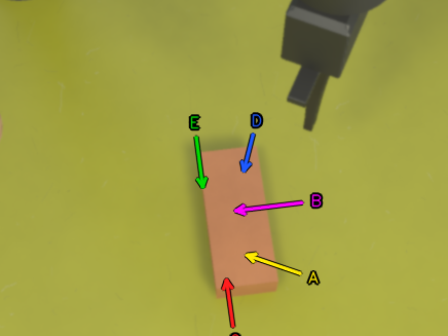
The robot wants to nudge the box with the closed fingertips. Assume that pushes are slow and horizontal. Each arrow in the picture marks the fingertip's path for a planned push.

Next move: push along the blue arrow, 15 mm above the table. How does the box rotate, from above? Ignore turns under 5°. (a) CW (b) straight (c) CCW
b
